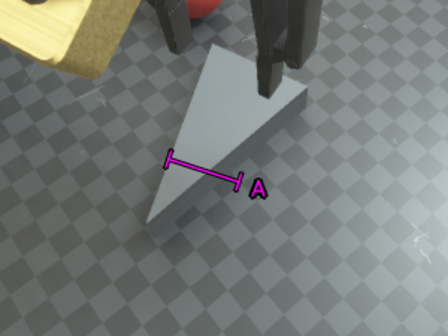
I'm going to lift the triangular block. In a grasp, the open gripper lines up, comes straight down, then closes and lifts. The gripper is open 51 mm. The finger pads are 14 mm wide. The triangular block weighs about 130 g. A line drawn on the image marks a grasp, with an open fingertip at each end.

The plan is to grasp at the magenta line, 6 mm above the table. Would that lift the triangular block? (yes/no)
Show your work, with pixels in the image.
Open fingertips: [168, 159] and [238, 182]
Way in: clear.
The fingers overlap it by 22 mm from their tips.
Width at the pads: 34 mm
Once gripped, the pads press on it about 15° from head-on.
Weight: about 130 g
Center of mass: [227, 121], 36 mm horizontally from the middle of where it's gripped
The pads can hold that.
Answer: yes
